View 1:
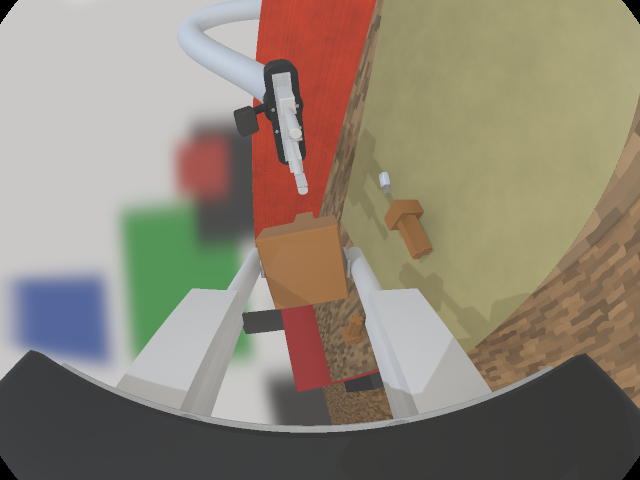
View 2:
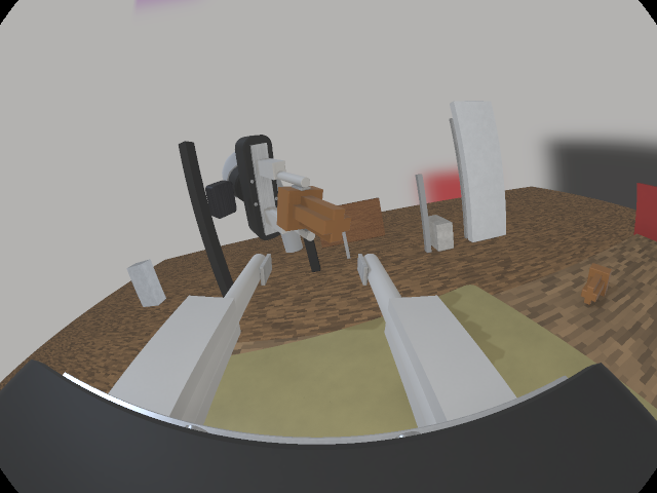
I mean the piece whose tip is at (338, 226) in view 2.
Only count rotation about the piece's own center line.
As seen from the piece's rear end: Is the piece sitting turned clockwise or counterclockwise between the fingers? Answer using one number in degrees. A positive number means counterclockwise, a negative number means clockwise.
11
